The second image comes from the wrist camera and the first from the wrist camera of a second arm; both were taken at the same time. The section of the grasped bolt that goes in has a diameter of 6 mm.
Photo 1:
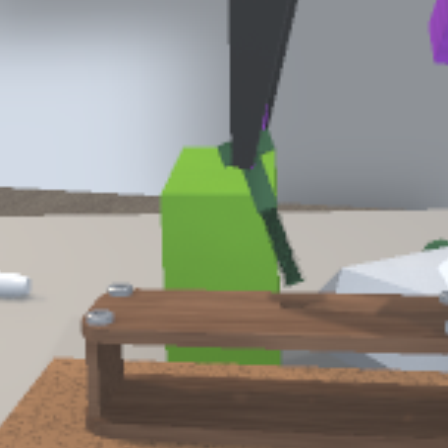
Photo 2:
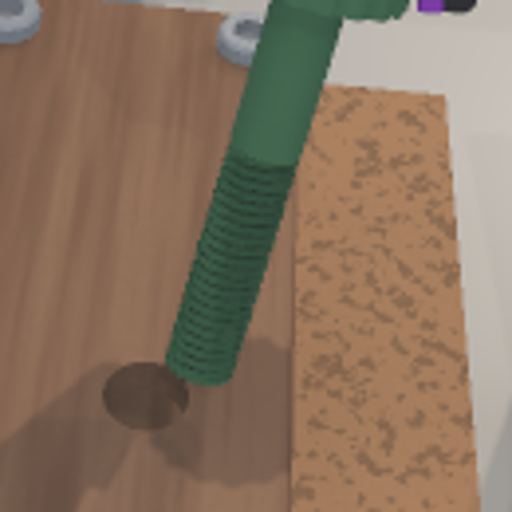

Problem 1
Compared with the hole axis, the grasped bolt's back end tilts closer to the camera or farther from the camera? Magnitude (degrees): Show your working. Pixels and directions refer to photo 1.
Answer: If it were straight, the grasped bolt would be seen about 75° from end-on
It's seen about 87° from end-on
Its back end leans 87 - 75 = 12° farther from the camera, so its leading end points closer to the camera
Final answer: farther, 12 degrees
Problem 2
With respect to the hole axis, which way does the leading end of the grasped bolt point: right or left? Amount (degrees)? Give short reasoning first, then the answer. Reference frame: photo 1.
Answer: Leading end at x=294, y=283
30 mm back along its center line: x=255, y=173
If it were straight, that would be at x=291, y=169
The difference has a component of 36.9 px left
At about 3.87 px/mm, that's 36.9 / 3.87 = 9.5 mm
Its back end leans asin(9.5 / 30) = 18° that way, so its leading end points right
Final answer: right, 18 degrees
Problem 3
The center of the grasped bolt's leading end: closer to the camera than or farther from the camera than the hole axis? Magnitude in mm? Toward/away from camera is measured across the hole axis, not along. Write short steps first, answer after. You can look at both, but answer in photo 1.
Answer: Photo 1: leading end at x=294, y=283, hole at x=293, y=304
Photo 2: leading end at x=198, y=366, hole at x=146, y=395
Let g be the gap along the axis, d the offset away from photo 1's camera, and s the offset to the right in photo 1
s ≈ 0.4 mm
In photo 1 it looks 5.4 mm out along the axis: 0.96 g + 0.28 d = 5.4
In photo 2 it looks 4.1 mm across the axis (right is positive): 1.0 d + 0.06 s = 4.1
Solving: g = 4.4 mm, d = 4.1 mm
Final answer: farther, 4.1 mm
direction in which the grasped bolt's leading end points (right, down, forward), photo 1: [0.32, 0.93, -0.16]
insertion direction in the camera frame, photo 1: [0.04, 1.00, 0.09]
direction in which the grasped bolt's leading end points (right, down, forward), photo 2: [-0.27, 0.91, 0.33]
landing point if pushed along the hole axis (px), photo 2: x=194, y=400
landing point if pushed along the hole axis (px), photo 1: x=295, y=300
